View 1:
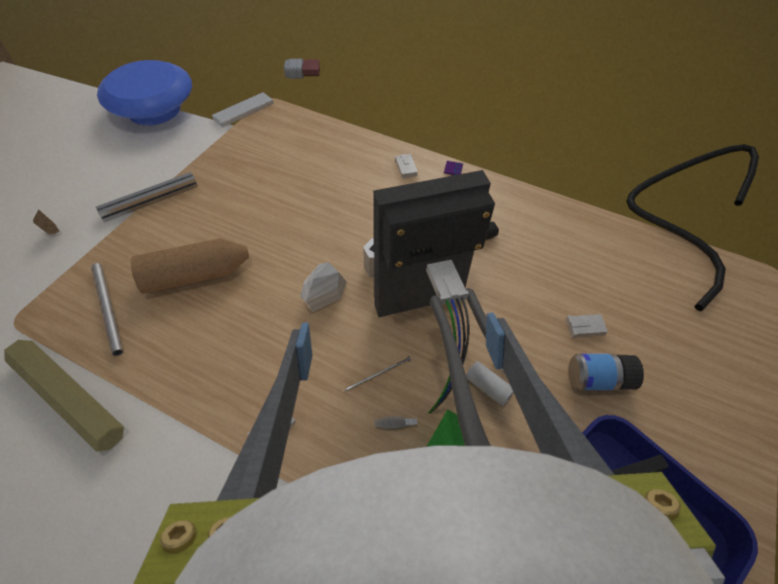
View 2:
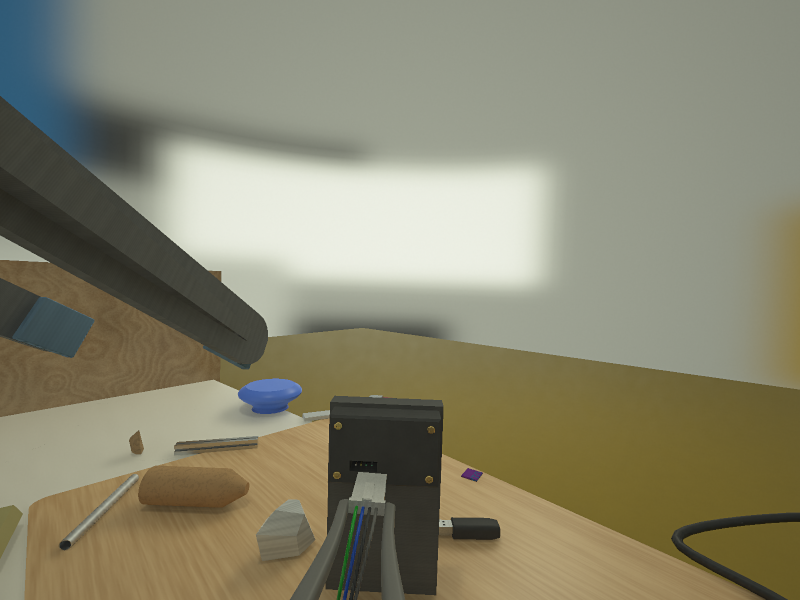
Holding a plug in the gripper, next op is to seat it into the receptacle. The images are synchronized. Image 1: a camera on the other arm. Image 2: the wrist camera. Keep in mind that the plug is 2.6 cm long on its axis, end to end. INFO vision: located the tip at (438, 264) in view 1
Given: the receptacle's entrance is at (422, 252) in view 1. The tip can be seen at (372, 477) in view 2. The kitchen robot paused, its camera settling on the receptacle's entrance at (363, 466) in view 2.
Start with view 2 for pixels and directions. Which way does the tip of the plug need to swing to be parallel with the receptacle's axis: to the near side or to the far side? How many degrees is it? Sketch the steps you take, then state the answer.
Tip at (372, 477)
20 mm back along its center line: (367, 500)
If it were straight, that would be at (367, 500)
The difference has a component of 0.0 px to the far side
At about 2.08 px/mm, that's 0.0 / 2.08 = 0.0 mm
Its tail end leans asin(0.0 / 20) = 0° that way
So: 0°

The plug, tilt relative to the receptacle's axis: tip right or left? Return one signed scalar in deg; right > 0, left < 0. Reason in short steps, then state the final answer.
Tip at (372, 477)
20 mm back along its center line: (367, 500)
If it were straight, that would be at (367, 500)
The difference has a component of 0.0 px right
At about 2.14 px/mm, that's 0.0 / 2.14 = 0.0 mm
Its tail end leans asin(0.0 / 20) = 0° that way
So: 0

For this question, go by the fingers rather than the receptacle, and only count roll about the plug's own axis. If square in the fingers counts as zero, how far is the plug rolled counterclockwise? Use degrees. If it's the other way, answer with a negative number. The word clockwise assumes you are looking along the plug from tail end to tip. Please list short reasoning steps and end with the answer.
Across its tip, its midline runs from (358, 476) to (386, 479)
Square in the fingers, that would run from (358, 476) to (386, 479)
So it's rolled about 0°
So: 0

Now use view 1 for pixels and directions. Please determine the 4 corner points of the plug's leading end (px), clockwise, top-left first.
(427, 264), (451, 259), (449, 265), (426, 270)

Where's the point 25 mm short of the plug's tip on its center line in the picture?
(453, 298)

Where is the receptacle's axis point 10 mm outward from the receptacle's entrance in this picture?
(427, 264)

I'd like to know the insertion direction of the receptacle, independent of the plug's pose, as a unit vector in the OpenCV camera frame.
[-0.29, -0.78, 0.56]

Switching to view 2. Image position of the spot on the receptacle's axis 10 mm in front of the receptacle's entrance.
(360, 475)

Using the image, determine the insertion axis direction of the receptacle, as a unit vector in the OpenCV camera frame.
[0.03, -0.04, 1.00]

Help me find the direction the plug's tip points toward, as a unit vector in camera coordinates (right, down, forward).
[0.03, -0.04, 1.00]

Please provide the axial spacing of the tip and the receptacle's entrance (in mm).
11.7 mm

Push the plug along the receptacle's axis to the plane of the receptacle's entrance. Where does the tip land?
(374, 466)

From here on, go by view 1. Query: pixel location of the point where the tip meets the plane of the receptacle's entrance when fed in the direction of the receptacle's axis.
(431, 249)
